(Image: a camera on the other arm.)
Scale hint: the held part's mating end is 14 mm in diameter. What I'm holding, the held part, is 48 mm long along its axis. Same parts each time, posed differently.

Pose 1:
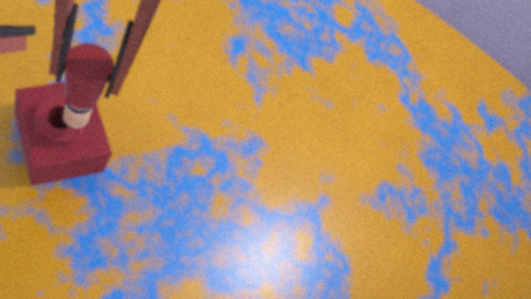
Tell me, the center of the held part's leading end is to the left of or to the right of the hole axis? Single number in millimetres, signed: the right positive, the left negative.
+8
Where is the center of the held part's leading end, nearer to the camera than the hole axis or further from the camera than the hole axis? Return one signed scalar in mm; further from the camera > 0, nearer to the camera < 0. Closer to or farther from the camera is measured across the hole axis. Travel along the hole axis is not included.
-4
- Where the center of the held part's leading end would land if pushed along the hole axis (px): (73, 127)
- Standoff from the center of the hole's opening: 11 mm

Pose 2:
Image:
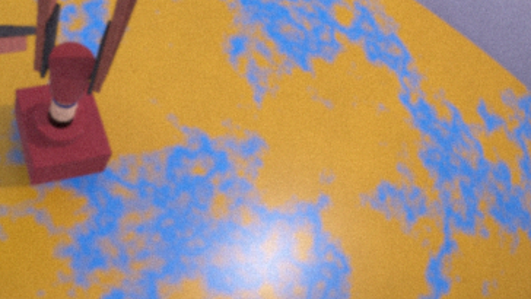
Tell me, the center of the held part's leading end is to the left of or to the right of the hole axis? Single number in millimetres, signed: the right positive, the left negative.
+1
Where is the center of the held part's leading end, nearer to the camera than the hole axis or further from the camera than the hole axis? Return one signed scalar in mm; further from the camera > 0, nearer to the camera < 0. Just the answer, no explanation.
+2
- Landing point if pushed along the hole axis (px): (61, 114)
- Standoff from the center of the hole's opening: 4 mm

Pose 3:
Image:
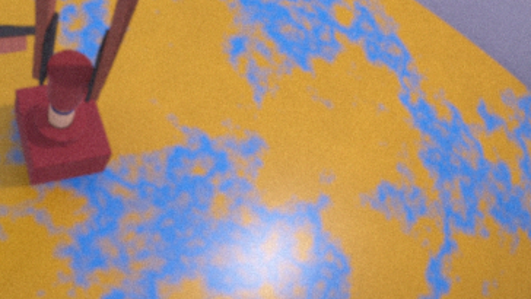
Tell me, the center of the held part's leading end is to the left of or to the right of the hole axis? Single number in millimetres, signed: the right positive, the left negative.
0
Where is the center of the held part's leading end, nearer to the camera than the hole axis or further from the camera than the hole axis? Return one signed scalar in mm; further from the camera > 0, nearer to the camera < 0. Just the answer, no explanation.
0
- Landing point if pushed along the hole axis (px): (60, 117)
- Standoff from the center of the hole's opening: 0 mm

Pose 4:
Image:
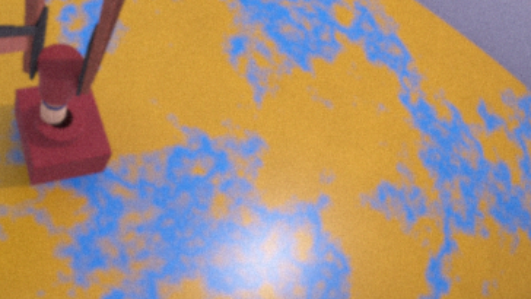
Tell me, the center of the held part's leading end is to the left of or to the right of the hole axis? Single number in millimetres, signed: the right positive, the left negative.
-5
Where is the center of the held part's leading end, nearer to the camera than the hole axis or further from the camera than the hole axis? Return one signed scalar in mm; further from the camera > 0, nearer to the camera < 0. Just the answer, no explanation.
+1
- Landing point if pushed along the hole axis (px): (52, 114)
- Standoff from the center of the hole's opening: 1 mm

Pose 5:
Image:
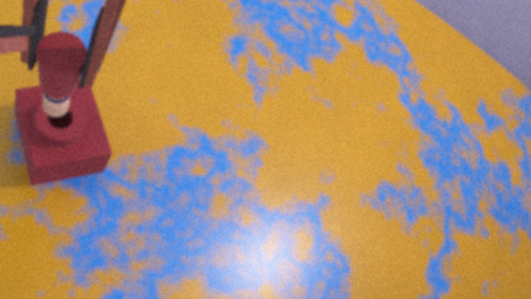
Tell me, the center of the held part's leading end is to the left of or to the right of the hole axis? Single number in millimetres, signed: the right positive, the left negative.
-4
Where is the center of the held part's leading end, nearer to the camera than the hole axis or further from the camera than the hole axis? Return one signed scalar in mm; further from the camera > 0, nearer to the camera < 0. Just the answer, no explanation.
-5
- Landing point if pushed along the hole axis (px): (51, 124)
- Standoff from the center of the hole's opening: 21 mm

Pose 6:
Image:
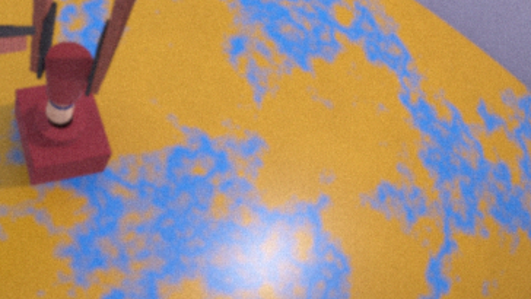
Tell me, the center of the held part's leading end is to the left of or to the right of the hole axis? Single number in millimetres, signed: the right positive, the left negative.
-1
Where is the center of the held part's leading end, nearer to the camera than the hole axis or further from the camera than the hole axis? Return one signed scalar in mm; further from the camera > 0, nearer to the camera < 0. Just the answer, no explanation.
-3
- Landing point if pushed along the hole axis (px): (57, 120)
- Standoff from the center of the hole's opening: 10 mm

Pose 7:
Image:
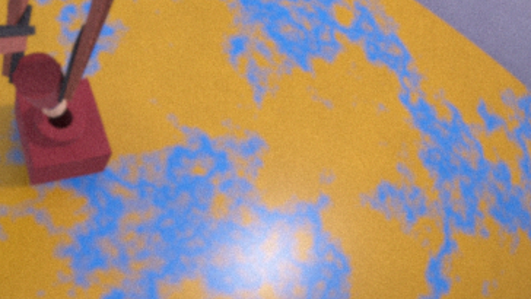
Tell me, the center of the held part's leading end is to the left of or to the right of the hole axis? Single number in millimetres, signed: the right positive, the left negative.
-5
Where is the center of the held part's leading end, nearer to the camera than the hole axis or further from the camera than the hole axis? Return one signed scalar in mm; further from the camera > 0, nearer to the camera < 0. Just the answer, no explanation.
+1
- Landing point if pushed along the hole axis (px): (52, 114)
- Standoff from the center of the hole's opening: 11 mm

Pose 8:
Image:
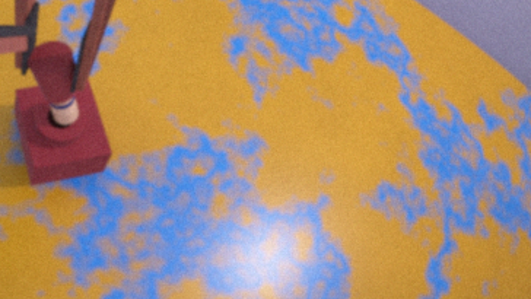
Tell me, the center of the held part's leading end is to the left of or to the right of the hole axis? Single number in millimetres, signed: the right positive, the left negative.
+3
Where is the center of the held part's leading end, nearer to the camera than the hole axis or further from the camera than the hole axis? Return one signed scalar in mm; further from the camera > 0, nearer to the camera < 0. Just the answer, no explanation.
+1
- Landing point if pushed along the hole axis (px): (65, 116)
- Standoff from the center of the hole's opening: 2 mm
